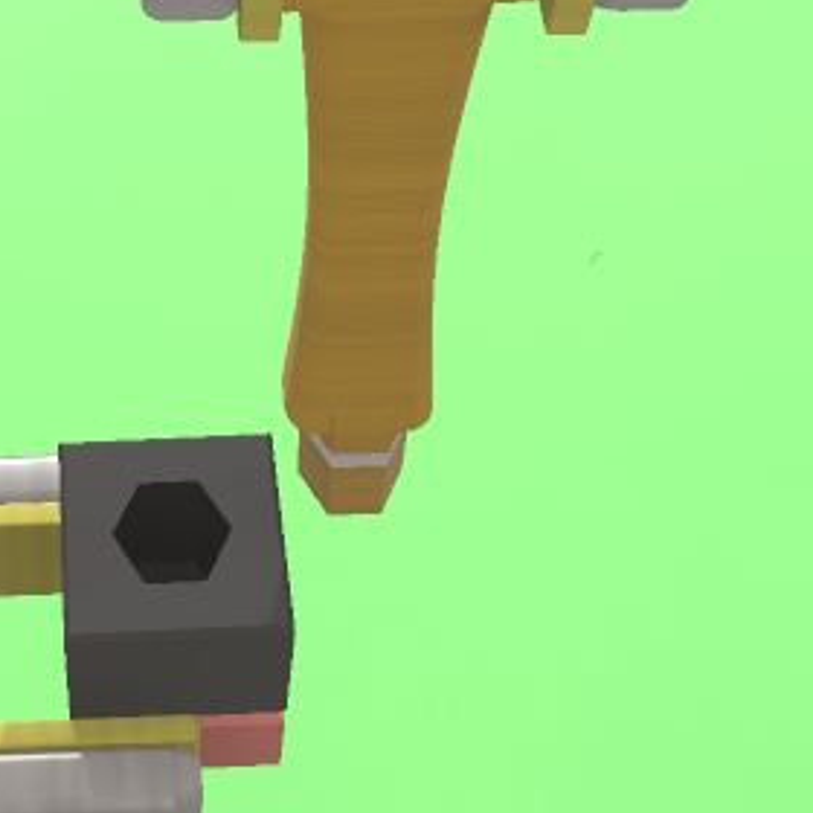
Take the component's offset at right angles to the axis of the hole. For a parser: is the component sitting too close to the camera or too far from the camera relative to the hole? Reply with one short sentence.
It is too far from the camera.

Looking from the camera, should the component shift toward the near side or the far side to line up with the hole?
Near side

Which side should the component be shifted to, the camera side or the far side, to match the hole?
The camera side, 4 mm.

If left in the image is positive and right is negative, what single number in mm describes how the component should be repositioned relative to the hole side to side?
+11 mm

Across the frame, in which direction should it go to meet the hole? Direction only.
left

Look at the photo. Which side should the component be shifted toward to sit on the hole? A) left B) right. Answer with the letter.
A

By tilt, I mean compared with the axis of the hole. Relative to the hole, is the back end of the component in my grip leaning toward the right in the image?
No

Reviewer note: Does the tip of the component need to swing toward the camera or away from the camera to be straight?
The tip needs to swing 5° toward the camera.

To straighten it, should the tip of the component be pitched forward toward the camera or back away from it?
The tip should be pitched forward toward the camera.

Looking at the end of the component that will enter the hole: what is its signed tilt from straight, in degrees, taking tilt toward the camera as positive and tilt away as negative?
-5°
